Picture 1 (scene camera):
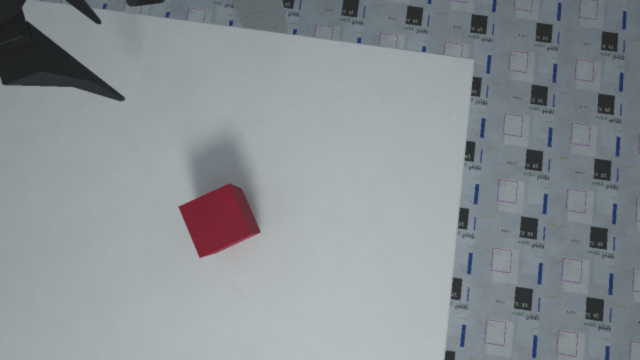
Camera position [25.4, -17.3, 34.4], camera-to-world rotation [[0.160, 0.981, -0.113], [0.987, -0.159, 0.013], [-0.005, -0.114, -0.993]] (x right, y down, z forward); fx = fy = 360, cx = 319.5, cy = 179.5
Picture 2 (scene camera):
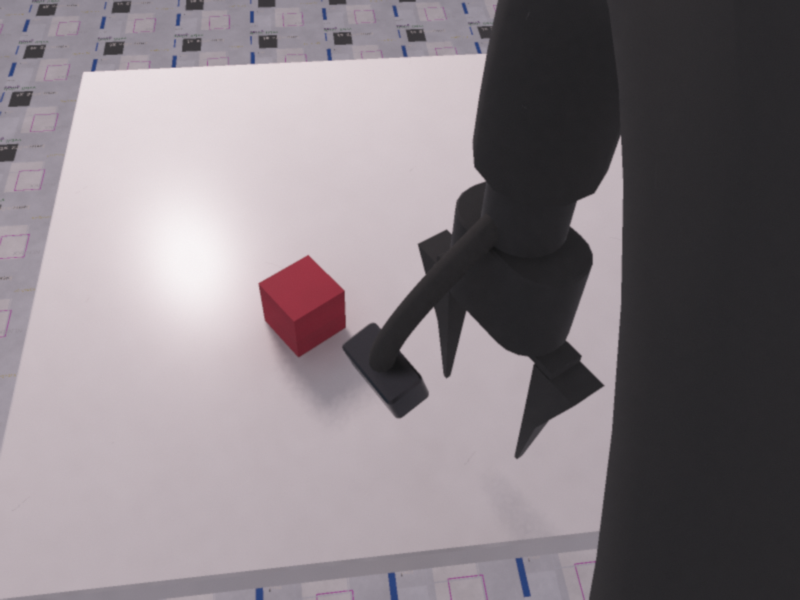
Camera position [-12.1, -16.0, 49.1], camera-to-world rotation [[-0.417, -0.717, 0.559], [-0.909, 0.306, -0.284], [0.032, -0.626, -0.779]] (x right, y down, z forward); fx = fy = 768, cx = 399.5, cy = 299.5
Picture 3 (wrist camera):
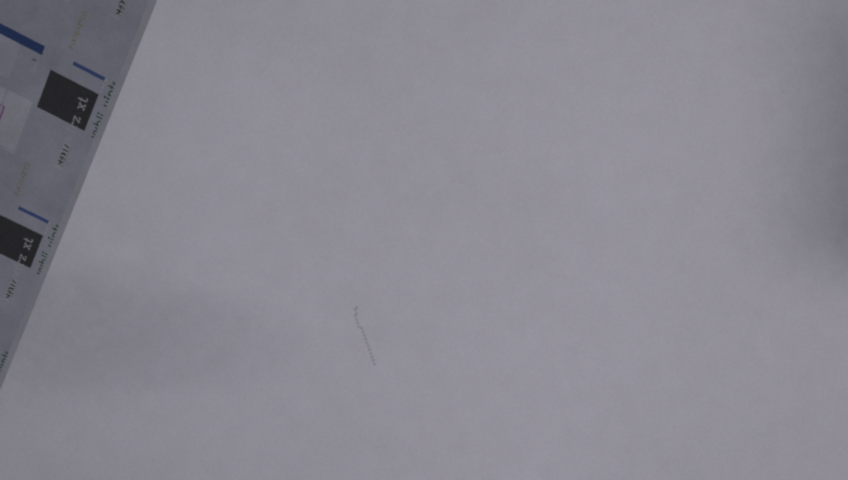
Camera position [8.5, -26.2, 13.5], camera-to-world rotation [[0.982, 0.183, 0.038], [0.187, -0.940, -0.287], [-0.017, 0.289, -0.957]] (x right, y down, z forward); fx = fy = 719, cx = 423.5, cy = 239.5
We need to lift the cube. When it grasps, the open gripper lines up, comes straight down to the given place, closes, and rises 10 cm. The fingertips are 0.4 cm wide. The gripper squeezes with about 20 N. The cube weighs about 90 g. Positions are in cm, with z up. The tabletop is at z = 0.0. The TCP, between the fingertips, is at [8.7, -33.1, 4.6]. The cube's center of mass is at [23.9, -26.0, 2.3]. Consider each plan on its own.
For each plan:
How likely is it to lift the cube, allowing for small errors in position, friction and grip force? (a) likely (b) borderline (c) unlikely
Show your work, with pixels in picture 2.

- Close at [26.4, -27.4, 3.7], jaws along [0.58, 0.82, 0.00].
Open fingertips: [263, 259] and [352, 274]
Their height above the table: 3.7 cm
Way in: clear.
The fingers overlap it by 1.0 cm from their tips.
They meet a corner or a slope.
That's too steep for friction to hold.
Answer: c

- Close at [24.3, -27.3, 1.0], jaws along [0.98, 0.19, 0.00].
Open fingertips: [294, 278] and [343, 337]
Their height above the table: 1.0 cm
Way in: clear.
The fingers overlap it by 3.6 cm from their tips.
Width at the pads: 4.6 cm
Once gripped, the pads press on it about 5° from head-on.
Weight: about 90 g
Center of mass: [303, 306], 1.4 cm horizontally from the middle of where it's gripped
The pads can hold that.
Answer: a

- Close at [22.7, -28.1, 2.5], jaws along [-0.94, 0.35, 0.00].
Open fingertips: [333, 271] and [335, 344]
Their height above the table: 2.5 cm
Way in: clear.
The fingers overlap it by 2.1 cm from their tips.
They meet a corner or a slope.
That's too steep for friction to hold.
Answer: c

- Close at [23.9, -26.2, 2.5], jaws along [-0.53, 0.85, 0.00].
Open fingertips: [275, 335] and [333, 275]
Their height above the table: 2.5 cm
Way in: clear.
The fingers overlap it by 2.1 cm from their tips.
Width at the pads: 4.9 cm
Once gripped, the pads press on it about 15° from head-on.
Weight: about 90 g
Center of mass: [303, 306], 0.1 cm horizontally from the middle of where it's gripped
The pads can hold that.
Answer: a

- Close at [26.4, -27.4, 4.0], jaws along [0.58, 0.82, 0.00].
Open fingertips: [263, 256] and [353, 270]
Their height above the table: 4.0 cm
Way in: clear.
The fingers overlap it by 0.6 cm from their tips.
They meet a corner or a slope.
That's too steep for friction to hold.
Answer: c

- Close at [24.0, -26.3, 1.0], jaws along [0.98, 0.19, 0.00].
Open fingertips: [284, 285] and [331, 345]
Their height above the table: 1.0 cm
Way in: clear.
The fingers overlap it by 3.7 cm from their tips.
Width at the pads: 4.6 cm
Once gripped, the pads press on it about 5° from head-on.
Weight: about 90 g
Center of mass: [303, 306], 0.4 cm horizontally from the middle of where it's gripped
The pads can hold that.
Answer: a

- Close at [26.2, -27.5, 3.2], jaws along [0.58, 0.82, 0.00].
Open fingertips: [266, 264] and [355, 279]
Their height above the table: 3.2 cm
Way in: clear.
The fingers overlap it by 1.5 cm from their tips.
They meet a corner or a slope.
That's too steep for friction to hold.
Answer: c
